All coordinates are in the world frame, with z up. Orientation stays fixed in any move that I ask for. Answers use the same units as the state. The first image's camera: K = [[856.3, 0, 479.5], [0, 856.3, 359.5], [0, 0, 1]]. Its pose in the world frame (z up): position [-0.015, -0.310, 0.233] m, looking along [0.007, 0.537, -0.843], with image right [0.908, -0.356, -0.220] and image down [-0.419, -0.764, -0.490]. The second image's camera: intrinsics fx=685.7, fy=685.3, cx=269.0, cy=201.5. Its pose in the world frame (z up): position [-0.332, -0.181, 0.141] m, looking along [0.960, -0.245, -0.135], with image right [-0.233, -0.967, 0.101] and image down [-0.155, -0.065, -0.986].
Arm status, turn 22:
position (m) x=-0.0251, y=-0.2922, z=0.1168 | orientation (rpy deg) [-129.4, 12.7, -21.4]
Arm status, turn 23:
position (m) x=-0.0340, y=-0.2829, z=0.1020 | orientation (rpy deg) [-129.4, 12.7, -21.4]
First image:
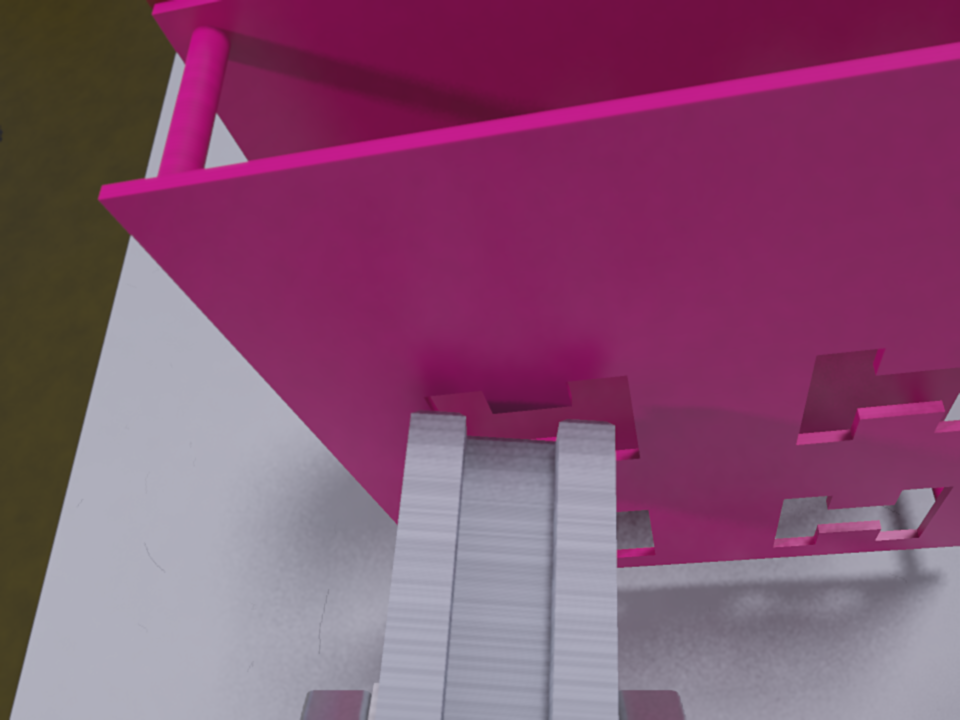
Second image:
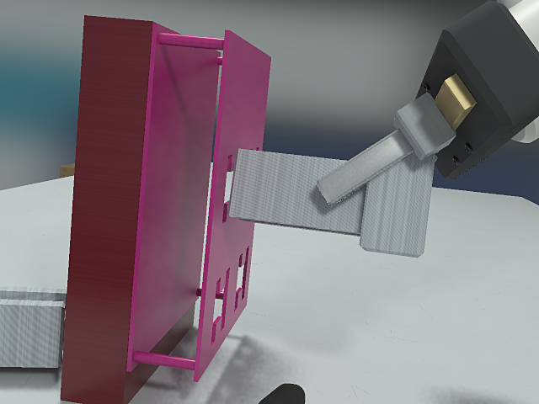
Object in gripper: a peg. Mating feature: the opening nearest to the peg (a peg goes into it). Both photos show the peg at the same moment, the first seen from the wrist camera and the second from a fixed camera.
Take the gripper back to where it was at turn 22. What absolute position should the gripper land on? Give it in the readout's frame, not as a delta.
x=-0.0251, y=-0.2922, z=0.1168
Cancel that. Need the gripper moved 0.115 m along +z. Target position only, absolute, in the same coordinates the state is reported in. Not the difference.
x=-0.0340, y=-0.2829, z=0.2170
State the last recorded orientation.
[-129.4, 12.7, -21.4]
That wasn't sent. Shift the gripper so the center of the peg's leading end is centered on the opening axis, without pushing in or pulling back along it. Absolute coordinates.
x=-0.0293, y=-0.2847, z=0.1008
